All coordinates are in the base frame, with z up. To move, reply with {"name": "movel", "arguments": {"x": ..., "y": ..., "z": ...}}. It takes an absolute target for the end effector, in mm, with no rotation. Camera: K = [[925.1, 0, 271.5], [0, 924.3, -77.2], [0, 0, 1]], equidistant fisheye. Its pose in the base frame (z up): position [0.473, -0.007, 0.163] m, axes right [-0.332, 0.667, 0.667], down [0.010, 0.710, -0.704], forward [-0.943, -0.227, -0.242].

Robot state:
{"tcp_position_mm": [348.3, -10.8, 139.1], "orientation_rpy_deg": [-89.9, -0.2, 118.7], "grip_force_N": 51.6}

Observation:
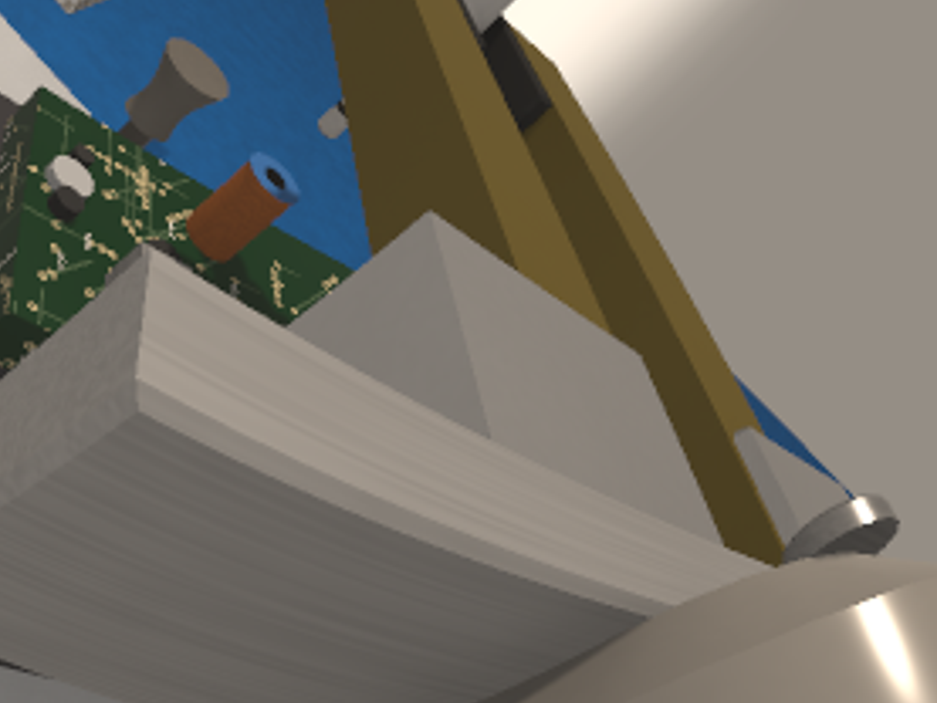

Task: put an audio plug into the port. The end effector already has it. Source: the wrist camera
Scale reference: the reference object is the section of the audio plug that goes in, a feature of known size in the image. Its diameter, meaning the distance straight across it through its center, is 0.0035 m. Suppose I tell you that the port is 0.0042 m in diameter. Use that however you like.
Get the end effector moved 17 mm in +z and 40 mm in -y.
{"name": "movel", "arguments": {"x": 348.3, "y": -50.8, "z": 156.1}}
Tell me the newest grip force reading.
51.6 N
